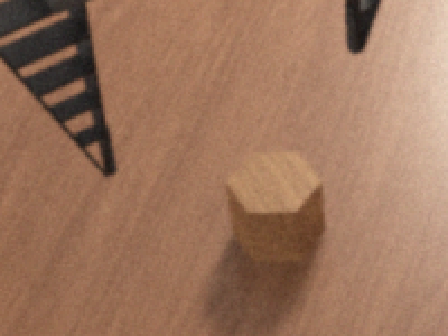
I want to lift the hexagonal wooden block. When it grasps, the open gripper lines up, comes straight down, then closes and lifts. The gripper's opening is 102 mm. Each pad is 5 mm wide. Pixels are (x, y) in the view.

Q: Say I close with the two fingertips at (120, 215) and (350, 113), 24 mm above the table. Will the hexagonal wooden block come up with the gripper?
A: No
